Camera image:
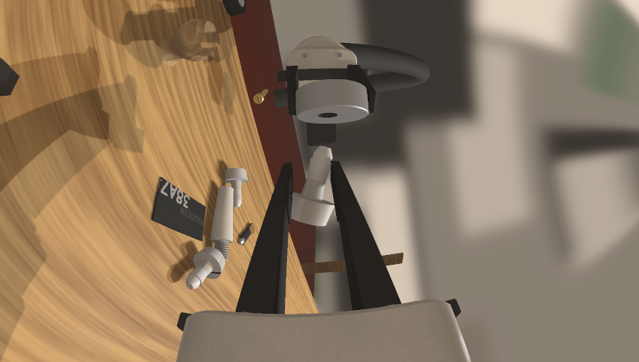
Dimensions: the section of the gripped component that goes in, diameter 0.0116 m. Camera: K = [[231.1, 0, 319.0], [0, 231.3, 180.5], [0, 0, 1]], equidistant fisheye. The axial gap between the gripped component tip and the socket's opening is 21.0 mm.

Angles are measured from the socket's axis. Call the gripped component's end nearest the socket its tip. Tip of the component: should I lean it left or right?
Left.
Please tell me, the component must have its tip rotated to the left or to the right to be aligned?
To the left.
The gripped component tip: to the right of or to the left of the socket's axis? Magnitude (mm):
Left, 2.4 mm
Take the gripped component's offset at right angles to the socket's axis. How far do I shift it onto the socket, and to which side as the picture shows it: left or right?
2.4 mm to the right
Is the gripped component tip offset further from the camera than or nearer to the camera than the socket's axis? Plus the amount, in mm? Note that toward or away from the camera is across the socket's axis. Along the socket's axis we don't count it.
Unclear from this view: probably between 13.0 mm nearer and 1.0 mm nearer. A closer look or another angle would help.
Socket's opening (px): [327, 115]
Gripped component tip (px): [325, 147]
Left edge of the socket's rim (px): [317, 115]
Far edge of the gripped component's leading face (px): [325, 148]
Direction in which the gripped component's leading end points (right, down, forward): [0.26, -0.96, -0.01]
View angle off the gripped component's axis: 82°
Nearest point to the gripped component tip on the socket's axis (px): [329, 148]
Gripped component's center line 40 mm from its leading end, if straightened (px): [328, 213]
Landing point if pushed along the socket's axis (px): [323, 113]
